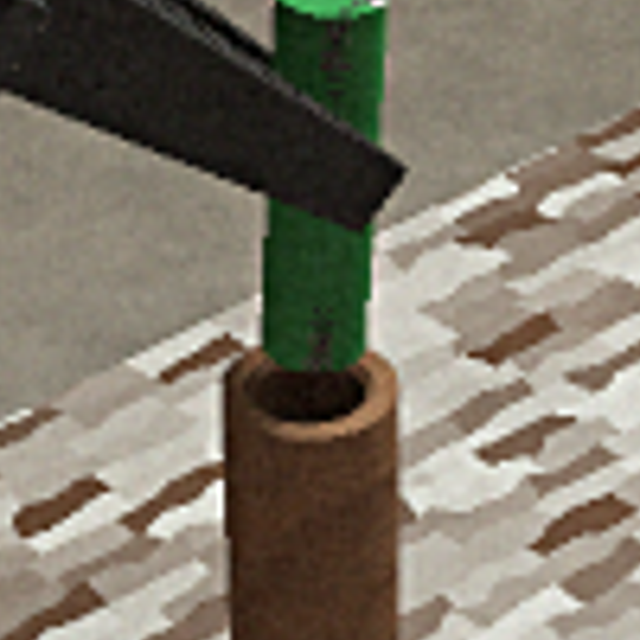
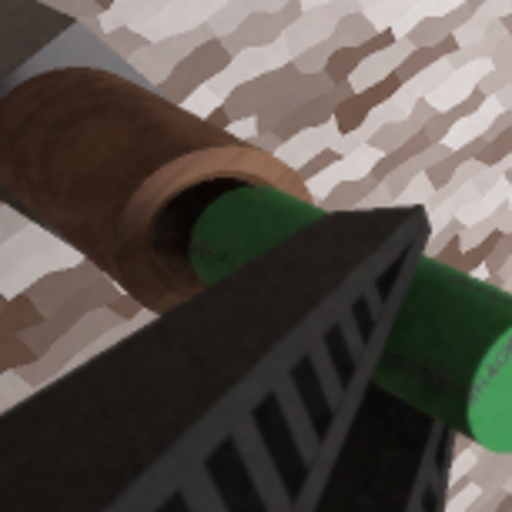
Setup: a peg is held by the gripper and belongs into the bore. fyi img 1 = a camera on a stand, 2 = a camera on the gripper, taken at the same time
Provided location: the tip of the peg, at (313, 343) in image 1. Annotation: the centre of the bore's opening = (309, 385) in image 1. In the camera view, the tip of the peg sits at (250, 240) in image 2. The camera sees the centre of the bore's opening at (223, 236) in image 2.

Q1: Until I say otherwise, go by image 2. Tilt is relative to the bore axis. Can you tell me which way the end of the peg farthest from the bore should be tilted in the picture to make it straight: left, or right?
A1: Left
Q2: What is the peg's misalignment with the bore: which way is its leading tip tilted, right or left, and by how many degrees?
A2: Left, 3.8 degrees
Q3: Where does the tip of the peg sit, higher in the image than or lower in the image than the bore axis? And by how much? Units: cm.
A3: Higher, 0.12 cm
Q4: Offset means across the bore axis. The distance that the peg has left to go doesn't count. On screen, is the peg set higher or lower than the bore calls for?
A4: higher
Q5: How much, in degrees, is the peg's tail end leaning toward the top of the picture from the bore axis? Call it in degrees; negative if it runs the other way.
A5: 0.2
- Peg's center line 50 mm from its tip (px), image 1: (327, 74)
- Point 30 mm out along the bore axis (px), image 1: (306, 233)
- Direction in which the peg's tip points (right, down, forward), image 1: [-0.01, 0.84, 0.54]
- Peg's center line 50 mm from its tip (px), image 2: (453, 344)
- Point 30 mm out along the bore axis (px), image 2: (315, 298)
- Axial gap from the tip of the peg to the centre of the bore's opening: 0.74 cm
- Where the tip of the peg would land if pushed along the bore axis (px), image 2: (229, 226)
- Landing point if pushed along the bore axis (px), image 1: (313, 380)
